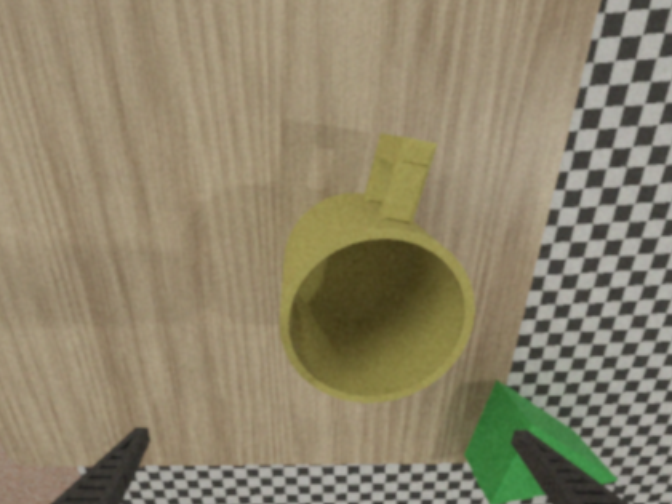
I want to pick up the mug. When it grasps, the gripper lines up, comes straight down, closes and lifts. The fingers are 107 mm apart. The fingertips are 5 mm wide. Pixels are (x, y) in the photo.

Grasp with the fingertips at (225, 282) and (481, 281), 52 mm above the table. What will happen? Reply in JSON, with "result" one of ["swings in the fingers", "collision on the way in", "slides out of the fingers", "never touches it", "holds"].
{"result": "holds"}
